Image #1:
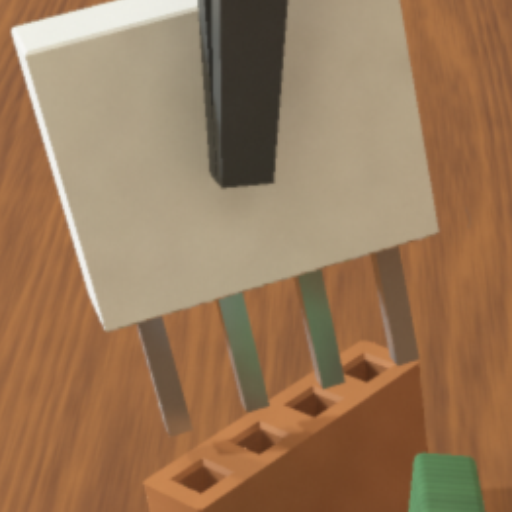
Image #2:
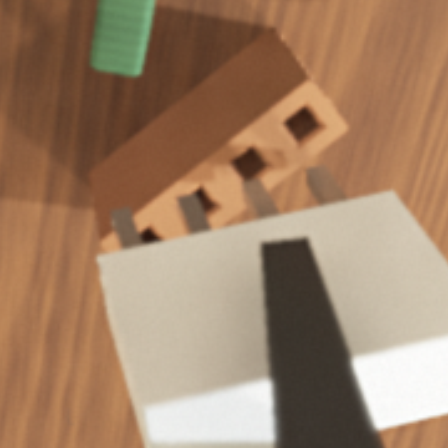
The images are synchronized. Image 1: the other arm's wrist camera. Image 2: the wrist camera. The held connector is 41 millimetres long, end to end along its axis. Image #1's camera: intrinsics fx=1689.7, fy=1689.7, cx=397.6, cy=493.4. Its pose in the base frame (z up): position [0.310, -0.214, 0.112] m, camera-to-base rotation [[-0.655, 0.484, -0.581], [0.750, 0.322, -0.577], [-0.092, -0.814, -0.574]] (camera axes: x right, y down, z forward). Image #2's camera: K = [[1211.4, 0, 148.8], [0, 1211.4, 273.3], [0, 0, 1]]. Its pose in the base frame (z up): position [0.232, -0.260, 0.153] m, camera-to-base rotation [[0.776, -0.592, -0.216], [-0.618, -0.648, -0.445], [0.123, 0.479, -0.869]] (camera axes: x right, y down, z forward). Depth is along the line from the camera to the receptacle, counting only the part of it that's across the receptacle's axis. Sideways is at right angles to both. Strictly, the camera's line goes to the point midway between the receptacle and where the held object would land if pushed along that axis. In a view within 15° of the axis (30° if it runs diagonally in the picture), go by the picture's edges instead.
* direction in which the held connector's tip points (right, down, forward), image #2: [-0.19, -0.53, 0.83]
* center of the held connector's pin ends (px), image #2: x=219, y=195
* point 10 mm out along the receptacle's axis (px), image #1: x=273, y=333
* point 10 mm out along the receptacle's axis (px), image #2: x=238, y=222
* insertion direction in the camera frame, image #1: [0.09, 0.81, 0.57]
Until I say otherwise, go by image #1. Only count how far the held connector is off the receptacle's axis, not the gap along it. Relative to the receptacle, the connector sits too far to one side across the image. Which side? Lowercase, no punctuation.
right
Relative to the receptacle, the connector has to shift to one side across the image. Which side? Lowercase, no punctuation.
left
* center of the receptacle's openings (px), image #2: x=223, y=186
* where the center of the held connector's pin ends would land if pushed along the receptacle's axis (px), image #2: x=214, y=185
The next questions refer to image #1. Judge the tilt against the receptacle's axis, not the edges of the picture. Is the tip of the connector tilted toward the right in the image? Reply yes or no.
yes
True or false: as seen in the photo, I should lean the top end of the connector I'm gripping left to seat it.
False
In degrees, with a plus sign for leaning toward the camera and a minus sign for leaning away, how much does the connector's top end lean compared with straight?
-3°
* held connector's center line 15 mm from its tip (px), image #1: x=262, y=257
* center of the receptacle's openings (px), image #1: x=286, y=419
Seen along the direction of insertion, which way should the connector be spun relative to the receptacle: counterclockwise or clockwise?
It should be spun counterclockwise.
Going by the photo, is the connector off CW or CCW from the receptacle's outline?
It's off 30° CW.
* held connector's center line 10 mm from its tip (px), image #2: x=240, y=237
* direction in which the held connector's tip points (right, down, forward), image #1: [0.17, 0.83, 0.53]
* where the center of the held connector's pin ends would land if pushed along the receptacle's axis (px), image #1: x=297, y=418
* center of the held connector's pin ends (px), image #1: x=293, y=392
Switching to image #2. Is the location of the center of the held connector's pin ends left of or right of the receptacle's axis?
left
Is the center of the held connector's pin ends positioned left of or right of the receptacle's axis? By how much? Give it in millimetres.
0.9 mm left
